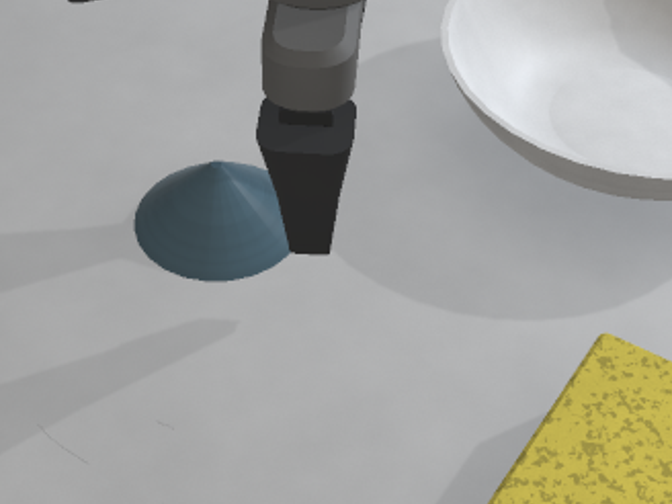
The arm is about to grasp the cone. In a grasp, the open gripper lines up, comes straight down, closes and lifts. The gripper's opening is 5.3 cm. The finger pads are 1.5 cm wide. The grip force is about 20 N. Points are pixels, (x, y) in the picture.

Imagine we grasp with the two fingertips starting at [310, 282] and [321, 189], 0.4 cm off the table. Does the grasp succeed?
No
